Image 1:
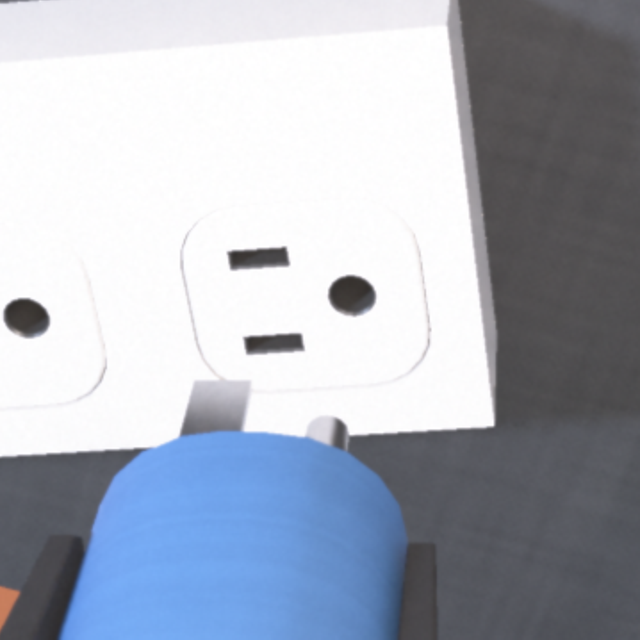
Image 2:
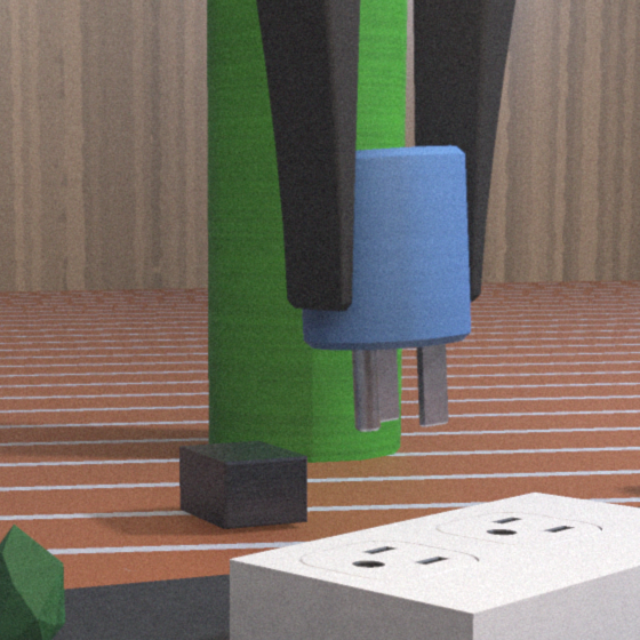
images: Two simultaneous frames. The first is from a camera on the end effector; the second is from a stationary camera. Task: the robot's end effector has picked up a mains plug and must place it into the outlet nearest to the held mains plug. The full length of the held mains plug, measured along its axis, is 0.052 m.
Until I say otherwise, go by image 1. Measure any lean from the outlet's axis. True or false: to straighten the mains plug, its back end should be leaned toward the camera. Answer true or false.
true
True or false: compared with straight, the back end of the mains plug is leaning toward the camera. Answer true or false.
false
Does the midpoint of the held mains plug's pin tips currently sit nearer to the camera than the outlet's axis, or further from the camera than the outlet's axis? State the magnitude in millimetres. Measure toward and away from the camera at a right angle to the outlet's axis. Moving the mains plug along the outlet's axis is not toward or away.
Nearer, 0.1 mm
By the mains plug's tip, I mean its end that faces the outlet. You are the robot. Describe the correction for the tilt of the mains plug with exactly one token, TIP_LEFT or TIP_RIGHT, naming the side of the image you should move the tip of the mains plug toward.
TIP_RIGHT
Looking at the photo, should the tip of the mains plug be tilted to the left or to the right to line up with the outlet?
To the right.
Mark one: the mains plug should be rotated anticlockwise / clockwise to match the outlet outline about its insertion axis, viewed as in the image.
anticlockwise
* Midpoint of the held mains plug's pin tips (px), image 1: (274, 429)
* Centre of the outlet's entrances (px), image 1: (306, 299)
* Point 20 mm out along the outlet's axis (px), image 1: (282, 397)
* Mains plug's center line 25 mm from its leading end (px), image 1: (242, 607)
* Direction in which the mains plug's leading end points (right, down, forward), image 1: [0.02, -0.41, 0.91]
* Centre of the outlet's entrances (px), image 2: (388, 559)
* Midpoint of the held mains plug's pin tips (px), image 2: (390, 426)
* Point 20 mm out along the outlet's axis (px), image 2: (389, 456)
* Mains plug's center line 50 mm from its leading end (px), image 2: (379, 160)
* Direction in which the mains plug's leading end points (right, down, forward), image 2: [0.06, 0.99, 0.11]
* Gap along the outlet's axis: 25.8 mm
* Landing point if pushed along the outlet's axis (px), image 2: (388, 559)
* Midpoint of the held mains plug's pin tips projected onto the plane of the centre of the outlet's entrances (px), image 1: (306, 298)
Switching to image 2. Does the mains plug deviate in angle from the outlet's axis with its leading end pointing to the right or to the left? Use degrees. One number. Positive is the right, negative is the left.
2.9
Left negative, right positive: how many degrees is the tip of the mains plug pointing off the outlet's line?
2.9°
